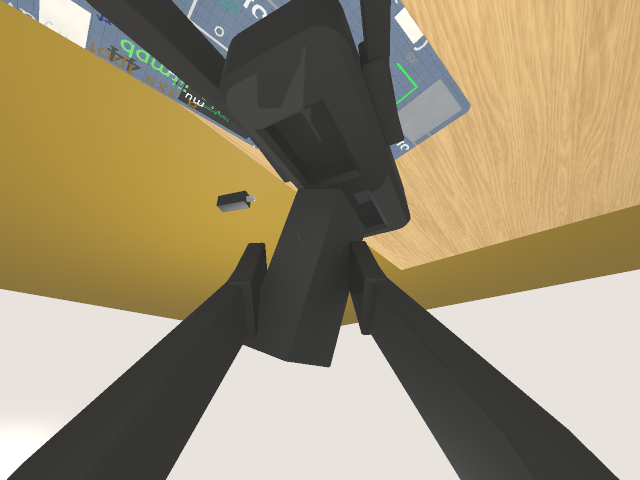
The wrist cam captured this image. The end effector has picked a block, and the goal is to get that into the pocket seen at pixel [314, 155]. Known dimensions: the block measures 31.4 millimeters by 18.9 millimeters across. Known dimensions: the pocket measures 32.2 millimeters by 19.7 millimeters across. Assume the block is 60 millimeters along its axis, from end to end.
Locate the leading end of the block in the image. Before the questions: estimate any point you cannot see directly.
(334, 208)

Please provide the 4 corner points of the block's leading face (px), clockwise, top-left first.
(300, 188), (339, 188), (364, 226), (330, 224)

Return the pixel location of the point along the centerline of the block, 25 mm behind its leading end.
(317, 263)

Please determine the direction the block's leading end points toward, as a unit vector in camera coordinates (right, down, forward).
[0.28, -0.89, 0.36]

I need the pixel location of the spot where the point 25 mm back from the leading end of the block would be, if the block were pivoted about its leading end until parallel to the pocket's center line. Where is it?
(338, 262)

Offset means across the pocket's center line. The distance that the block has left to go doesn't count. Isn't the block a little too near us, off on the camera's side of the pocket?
No

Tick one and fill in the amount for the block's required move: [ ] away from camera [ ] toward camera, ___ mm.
Toward camera, 27.2 mm

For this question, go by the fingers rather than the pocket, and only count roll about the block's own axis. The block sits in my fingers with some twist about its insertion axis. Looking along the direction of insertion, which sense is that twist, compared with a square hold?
Counterclockwise

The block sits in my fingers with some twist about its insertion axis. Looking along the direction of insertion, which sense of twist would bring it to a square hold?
Clockwise

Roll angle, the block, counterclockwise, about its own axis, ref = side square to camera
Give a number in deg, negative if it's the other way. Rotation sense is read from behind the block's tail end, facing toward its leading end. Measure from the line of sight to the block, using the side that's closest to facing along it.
+32

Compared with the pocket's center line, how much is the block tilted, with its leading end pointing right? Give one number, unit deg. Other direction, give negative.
+19

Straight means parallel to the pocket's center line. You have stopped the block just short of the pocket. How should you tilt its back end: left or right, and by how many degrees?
Right, 19°

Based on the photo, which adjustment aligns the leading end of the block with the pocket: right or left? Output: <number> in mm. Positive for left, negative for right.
+6.4

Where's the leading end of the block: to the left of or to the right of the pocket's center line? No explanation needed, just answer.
right

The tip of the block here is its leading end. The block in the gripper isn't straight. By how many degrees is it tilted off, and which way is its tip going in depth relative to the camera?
7°, tip toward the camera
